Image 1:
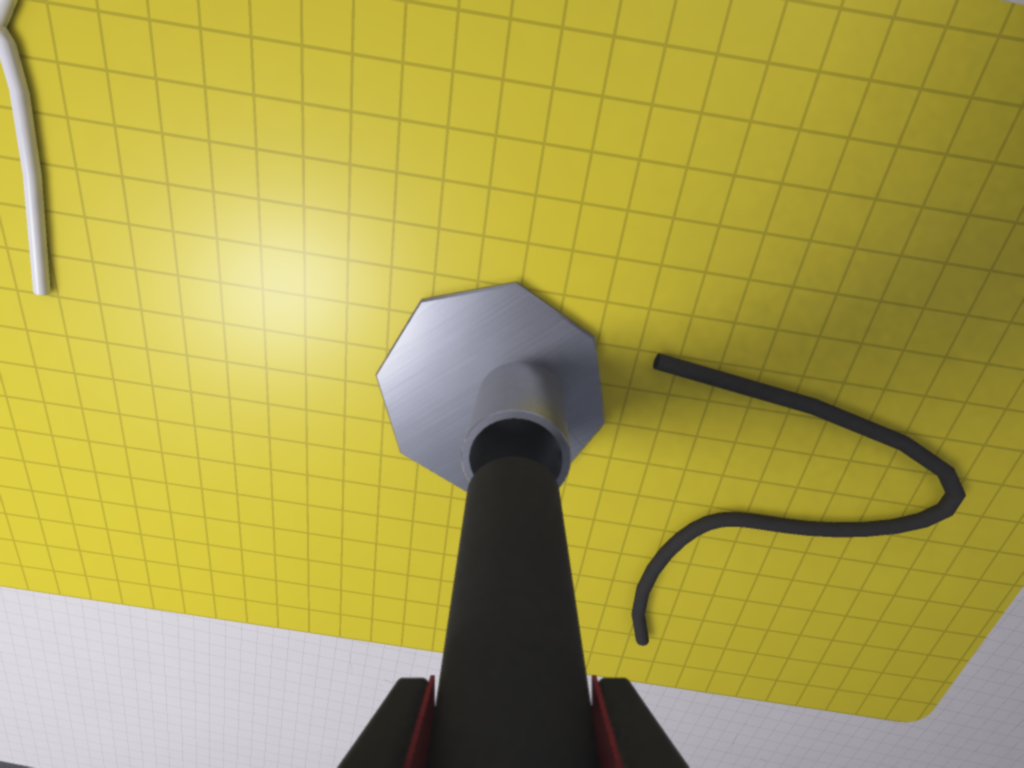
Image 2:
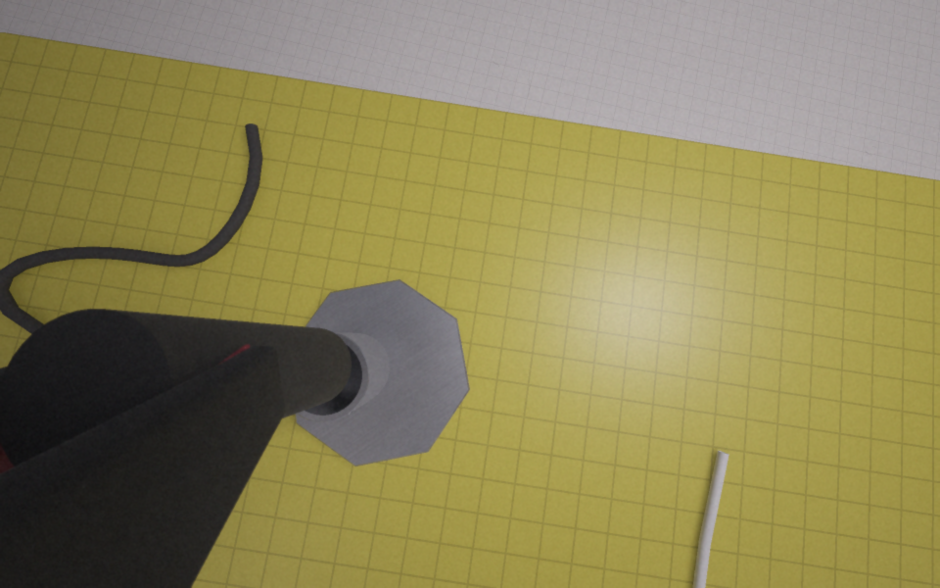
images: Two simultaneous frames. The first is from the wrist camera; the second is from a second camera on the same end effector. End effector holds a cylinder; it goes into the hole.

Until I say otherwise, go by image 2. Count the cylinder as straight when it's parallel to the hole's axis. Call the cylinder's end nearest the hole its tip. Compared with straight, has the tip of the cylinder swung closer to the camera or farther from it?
closer
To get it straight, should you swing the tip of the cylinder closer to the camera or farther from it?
farther
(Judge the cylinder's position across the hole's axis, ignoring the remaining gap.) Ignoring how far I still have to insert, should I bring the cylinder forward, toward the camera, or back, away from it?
I should bring it back.
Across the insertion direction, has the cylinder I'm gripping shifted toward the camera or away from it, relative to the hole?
It has shifted toward the camera.
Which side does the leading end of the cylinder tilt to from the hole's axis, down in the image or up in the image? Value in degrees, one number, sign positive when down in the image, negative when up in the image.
1
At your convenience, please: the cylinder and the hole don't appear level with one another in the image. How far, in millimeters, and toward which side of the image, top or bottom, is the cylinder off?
Toward the top, 5 mm
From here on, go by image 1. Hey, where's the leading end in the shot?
[513, 496]
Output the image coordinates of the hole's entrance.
[515, 460]
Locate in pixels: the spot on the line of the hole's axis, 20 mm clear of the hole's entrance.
[512, 498]
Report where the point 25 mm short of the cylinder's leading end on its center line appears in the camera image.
[513, 558]
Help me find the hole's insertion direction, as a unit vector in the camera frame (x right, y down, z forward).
[0.05, -0.38, 0.92]
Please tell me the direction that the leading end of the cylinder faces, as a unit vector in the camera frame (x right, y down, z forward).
[0.00, -0.40, 0.92]
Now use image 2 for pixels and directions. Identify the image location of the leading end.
[313, 365]
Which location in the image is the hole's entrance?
[324, 376]
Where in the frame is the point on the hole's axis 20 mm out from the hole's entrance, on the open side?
[304, 382]
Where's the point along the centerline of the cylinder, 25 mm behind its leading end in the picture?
[279, 370]
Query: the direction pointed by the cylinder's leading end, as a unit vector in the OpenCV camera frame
[0.02, 0.14, 0.99]
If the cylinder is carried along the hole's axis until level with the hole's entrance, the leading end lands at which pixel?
[325, 363]
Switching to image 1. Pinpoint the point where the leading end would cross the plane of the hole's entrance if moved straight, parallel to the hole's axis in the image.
[515, 473]
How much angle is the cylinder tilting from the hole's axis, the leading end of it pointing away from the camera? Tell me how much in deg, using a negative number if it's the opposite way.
-1
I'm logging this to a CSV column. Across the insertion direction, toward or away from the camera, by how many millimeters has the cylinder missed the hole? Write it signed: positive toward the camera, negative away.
-5
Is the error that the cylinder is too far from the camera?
Yes
